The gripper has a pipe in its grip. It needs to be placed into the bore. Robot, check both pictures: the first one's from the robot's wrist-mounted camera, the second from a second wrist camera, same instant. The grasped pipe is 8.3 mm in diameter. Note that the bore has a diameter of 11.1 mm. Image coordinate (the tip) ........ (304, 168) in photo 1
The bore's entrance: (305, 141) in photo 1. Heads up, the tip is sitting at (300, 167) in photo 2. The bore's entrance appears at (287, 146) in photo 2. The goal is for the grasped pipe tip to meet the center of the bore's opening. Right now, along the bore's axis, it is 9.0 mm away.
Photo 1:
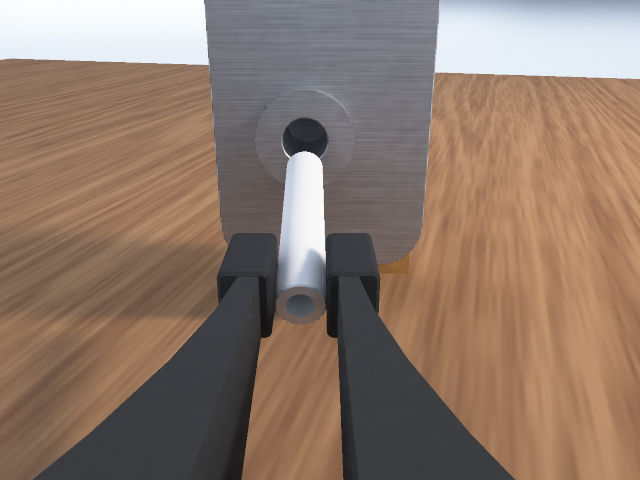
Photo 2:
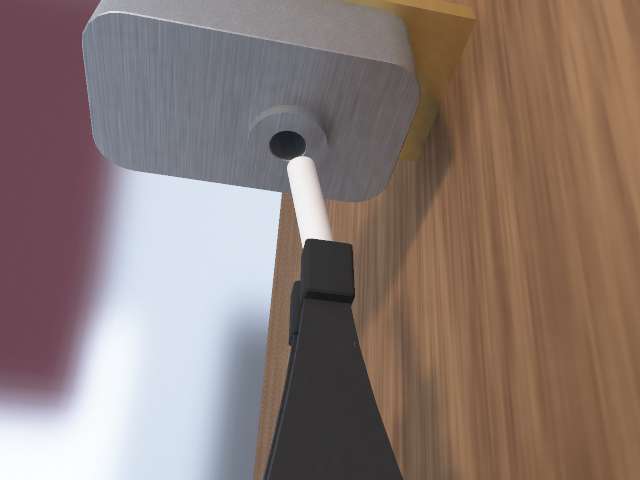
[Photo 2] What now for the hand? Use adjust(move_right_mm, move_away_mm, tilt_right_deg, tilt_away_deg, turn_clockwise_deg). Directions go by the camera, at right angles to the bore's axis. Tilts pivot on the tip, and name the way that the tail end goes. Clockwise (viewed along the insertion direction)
adjust(-4.2, -0.4, -10, -1, 0)
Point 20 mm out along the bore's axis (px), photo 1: (302, 162)
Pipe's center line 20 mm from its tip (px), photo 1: (303, 211)
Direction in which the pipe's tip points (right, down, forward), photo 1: [-0.01, -0.55, 0.84]
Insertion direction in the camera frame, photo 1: [0.00, -0.39, 0.92]
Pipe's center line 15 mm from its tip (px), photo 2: (308, 202)
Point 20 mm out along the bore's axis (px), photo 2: (285, 190)
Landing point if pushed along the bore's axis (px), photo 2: (301, 148)
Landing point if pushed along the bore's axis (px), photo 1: (305, 158)
